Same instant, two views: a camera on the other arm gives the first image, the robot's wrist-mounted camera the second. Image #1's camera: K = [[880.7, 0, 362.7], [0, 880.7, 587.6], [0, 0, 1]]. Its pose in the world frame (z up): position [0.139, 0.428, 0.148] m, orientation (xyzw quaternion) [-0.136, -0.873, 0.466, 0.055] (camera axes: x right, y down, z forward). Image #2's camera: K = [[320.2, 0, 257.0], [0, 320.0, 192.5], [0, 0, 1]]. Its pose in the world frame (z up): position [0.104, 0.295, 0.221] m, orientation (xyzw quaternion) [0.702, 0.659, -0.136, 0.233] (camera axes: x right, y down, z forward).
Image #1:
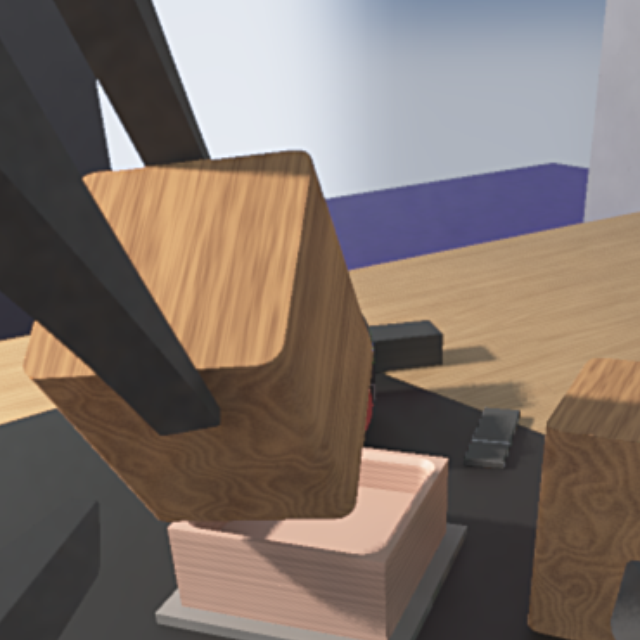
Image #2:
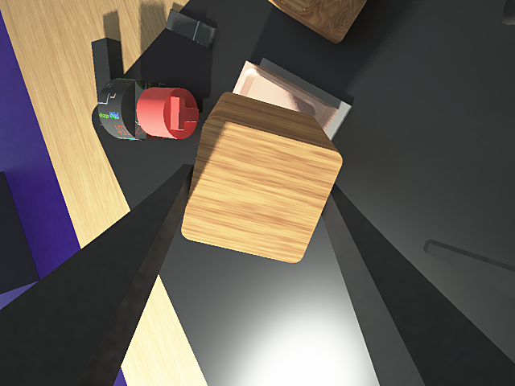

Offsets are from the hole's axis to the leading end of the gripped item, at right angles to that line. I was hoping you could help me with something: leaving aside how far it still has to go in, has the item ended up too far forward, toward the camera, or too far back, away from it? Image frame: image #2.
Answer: forward
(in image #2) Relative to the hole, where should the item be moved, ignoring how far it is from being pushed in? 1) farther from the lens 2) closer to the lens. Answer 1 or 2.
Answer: 1
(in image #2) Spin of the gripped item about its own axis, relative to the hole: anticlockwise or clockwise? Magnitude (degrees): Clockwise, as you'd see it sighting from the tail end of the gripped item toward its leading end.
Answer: anticlockwise, 9.8 degrees
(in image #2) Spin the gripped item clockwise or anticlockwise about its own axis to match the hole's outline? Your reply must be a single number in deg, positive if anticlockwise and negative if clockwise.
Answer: -9.8
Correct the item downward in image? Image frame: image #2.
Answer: No
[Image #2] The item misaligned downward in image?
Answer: Yes
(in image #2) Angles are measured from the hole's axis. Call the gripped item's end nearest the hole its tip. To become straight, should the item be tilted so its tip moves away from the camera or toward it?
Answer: It should be tilted so its tip moves toward the camera.
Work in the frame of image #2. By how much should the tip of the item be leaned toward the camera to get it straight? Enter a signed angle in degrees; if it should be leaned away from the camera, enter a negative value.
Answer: 29.8°
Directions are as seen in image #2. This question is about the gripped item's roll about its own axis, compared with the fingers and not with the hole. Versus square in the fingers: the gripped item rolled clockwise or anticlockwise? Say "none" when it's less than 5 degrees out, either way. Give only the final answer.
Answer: clockwise
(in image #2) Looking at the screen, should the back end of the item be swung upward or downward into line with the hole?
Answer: upward
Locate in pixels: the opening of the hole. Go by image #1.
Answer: (316, 491)
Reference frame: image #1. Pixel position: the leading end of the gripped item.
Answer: (264, 428)
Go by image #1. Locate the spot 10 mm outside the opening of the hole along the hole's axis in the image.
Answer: (314, 462)
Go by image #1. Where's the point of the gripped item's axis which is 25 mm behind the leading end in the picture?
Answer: (234, 375)
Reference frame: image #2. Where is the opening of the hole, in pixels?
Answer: (261, 127)
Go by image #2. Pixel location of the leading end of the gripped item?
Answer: (257, 150)
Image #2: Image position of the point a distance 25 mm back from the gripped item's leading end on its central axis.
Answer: (257, 164)
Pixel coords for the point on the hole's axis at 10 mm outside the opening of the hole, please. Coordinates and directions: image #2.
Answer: (254, 127)
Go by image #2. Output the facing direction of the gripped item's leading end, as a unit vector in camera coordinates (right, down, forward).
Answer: [0.00, -0.44, 0.90]
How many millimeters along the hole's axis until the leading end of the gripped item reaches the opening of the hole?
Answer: 28.7 mm
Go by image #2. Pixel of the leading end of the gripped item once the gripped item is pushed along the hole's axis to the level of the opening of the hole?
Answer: (277, 148)
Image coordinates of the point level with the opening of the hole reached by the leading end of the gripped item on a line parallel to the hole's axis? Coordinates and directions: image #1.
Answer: (273, 516)
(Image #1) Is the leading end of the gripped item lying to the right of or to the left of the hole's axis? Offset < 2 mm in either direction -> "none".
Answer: left
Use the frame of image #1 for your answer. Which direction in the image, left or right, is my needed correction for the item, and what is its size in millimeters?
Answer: Right, 13.8 mm
